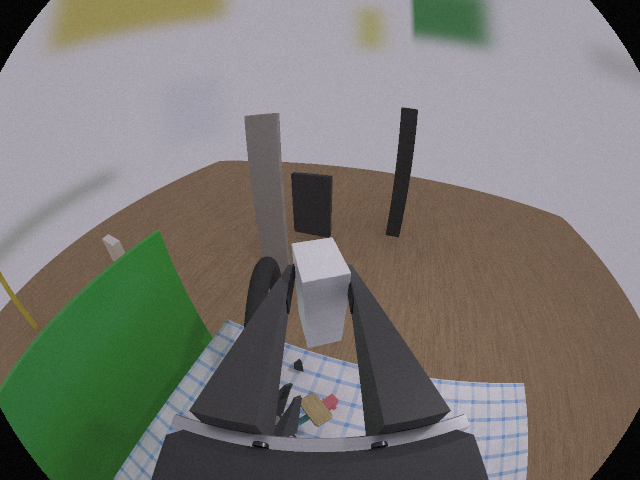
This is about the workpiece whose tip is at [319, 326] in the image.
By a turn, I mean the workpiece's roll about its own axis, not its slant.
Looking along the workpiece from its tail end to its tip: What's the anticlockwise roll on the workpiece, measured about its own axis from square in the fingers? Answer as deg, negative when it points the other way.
14.6
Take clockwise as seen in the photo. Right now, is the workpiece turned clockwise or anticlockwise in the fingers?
anticlockwise
